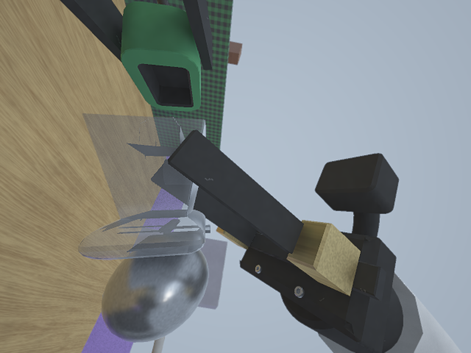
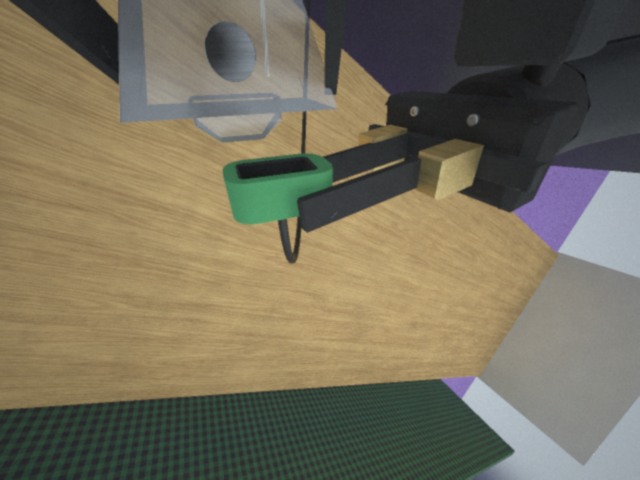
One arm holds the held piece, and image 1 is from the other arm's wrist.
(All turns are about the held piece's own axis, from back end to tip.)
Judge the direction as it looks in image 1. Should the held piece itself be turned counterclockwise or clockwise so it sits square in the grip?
Clockwise

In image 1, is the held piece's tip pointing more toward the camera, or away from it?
Away

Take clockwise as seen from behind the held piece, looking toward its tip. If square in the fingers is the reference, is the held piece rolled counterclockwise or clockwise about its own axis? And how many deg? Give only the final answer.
20° counterclockwise

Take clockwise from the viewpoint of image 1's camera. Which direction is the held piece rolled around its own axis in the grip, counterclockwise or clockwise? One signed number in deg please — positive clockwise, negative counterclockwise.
-20

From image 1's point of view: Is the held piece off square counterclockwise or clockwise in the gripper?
Counterclockwise
